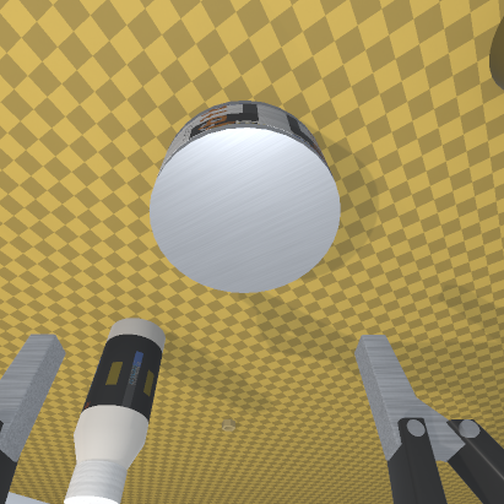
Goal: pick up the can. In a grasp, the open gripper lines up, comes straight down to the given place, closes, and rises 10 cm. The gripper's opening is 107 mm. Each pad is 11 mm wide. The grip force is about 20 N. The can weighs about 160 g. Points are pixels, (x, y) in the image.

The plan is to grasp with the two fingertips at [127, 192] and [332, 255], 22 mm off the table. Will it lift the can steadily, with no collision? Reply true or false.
true
